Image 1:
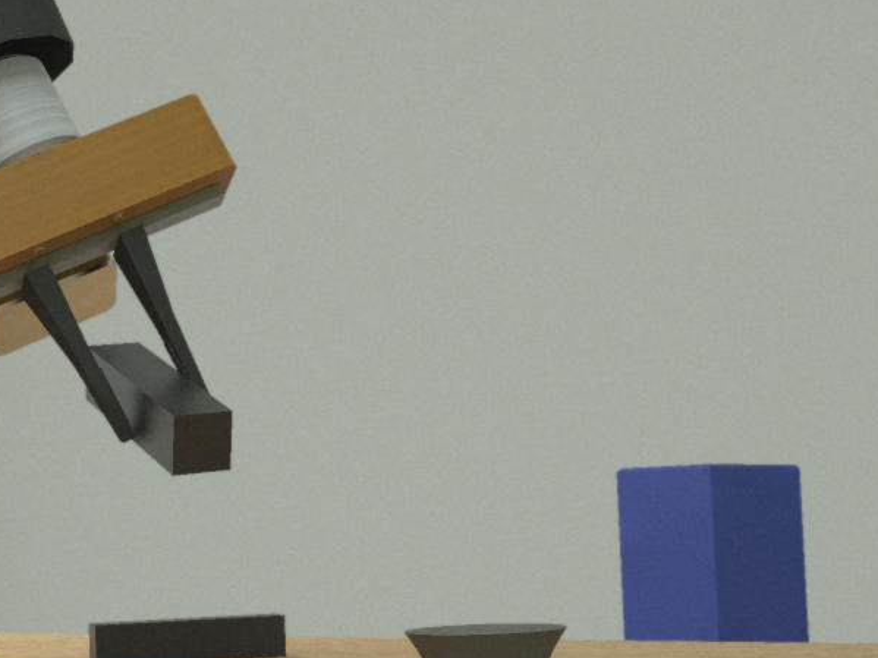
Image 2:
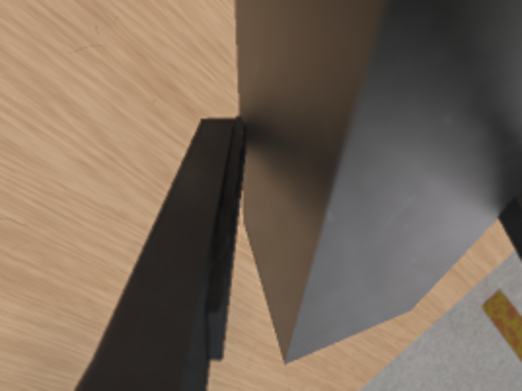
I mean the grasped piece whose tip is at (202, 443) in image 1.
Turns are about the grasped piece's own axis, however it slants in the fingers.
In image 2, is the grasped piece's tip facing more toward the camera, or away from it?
Away
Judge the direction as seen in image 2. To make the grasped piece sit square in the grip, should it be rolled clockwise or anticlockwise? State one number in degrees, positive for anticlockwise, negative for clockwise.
-19
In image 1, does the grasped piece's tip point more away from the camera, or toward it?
Toward
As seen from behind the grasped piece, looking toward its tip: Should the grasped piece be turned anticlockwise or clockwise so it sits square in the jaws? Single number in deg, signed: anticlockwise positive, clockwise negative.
-19
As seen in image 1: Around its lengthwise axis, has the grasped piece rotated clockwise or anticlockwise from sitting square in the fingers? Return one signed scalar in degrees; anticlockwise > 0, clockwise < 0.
-19
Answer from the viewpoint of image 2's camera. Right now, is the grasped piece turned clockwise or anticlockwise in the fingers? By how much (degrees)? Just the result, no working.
19° anticlockwise
